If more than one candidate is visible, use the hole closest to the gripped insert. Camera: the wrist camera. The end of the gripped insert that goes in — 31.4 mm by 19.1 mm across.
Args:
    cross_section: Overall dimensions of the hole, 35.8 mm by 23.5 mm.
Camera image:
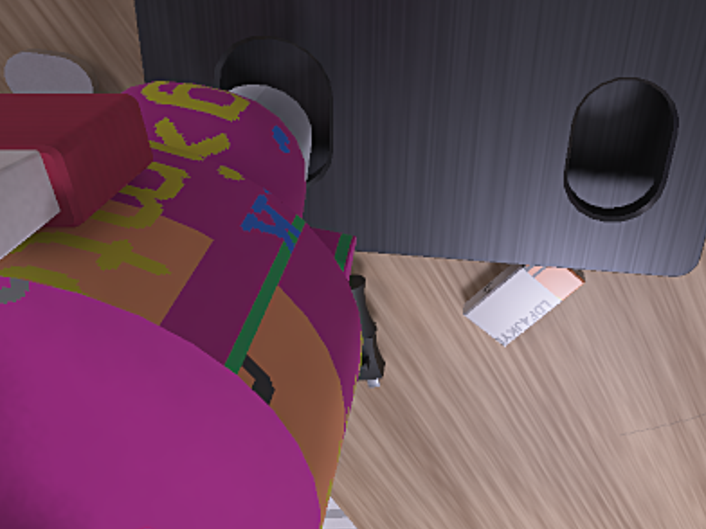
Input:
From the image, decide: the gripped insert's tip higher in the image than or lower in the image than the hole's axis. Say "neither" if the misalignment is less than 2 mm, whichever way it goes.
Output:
neither
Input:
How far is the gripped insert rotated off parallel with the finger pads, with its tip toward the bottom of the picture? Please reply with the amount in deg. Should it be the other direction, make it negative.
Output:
-1
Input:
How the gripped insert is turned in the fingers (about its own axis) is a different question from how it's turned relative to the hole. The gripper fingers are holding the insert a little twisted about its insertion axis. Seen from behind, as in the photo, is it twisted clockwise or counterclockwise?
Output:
Clockwise
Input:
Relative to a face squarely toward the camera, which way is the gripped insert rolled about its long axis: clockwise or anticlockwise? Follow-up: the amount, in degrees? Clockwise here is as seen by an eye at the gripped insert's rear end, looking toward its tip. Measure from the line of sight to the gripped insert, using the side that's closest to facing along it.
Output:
22° anticlockwise
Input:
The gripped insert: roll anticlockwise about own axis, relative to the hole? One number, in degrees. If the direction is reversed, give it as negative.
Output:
-8
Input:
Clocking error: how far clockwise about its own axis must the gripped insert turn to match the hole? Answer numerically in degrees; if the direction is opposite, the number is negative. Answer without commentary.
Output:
-8
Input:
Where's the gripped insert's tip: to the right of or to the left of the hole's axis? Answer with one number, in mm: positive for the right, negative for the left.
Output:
2.1
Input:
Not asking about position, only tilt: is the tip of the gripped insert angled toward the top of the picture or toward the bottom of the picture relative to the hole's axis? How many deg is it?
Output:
0°
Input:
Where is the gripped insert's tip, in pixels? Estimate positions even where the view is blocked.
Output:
(261, 155)
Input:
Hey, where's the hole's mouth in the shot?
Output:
(274, 118)
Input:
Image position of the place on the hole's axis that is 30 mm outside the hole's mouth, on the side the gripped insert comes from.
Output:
(235, 176)
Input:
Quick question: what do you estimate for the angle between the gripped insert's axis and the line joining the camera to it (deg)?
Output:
29
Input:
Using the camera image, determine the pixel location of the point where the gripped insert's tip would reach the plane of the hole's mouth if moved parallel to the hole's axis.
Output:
(284, 119)
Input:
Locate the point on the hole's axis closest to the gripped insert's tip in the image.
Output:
(250, 154)
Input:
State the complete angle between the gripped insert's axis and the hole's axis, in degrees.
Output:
0
